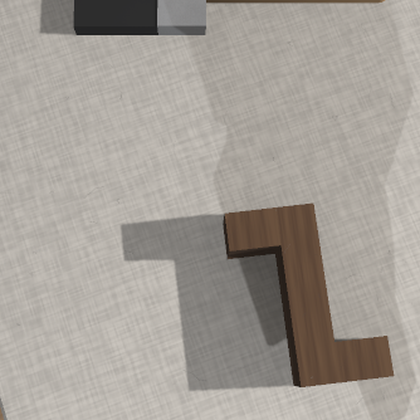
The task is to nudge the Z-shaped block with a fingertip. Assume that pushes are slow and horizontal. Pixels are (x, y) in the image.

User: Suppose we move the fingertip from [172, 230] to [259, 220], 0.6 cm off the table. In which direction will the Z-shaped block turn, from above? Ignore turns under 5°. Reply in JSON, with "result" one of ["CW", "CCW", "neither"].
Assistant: {"result": "CW"}
